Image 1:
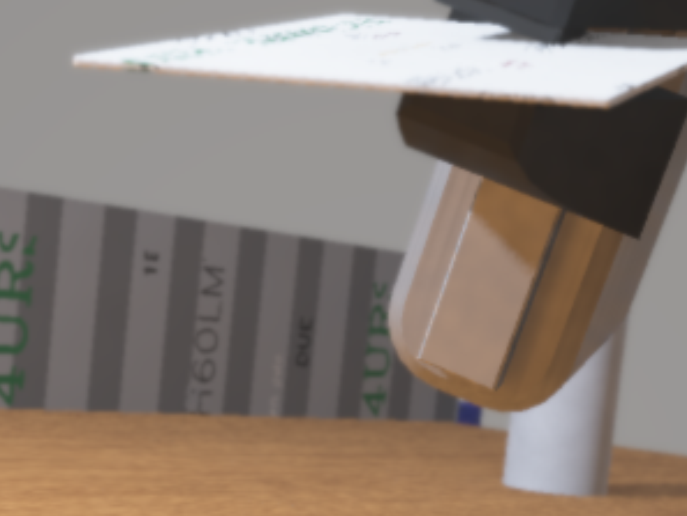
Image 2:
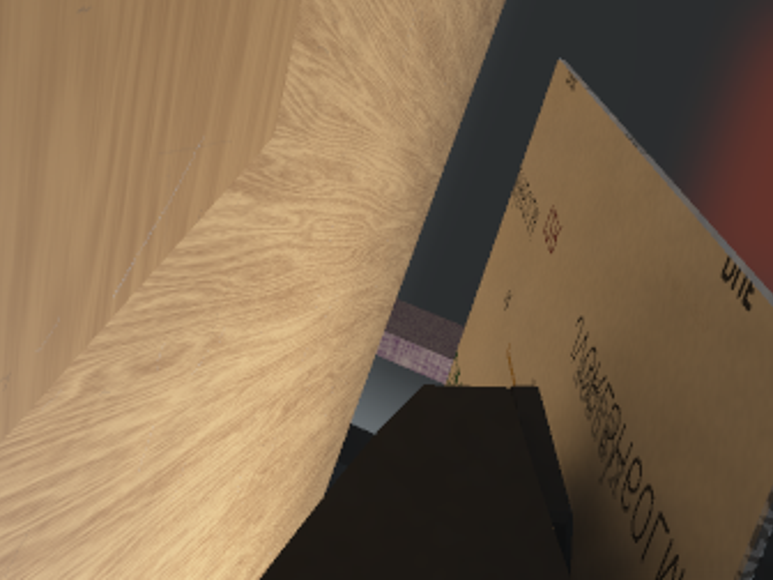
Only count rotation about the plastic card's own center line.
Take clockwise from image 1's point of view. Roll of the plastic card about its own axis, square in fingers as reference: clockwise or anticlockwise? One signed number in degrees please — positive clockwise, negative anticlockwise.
-16

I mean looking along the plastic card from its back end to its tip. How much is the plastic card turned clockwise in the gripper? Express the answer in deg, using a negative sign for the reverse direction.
16
